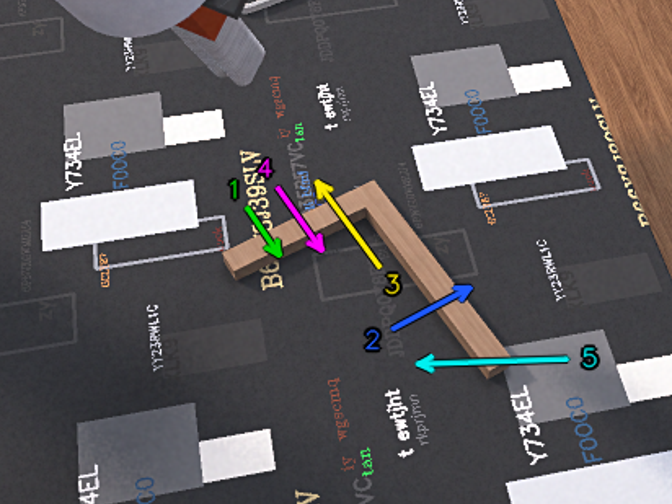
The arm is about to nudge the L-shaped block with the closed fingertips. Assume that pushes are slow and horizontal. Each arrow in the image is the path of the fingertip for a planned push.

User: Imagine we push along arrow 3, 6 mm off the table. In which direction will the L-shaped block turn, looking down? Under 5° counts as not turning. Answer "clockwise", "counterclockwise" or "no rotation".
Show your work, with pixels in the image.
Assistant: The push goes from (379, 266) to (317, 182).
In the image, it goes mostly up.
The center of mass is at (377, 259).
The push's line passes through the center of mass.
Pushing up, through the center of mass, slides it with almost no turn.
Answer: no rotation
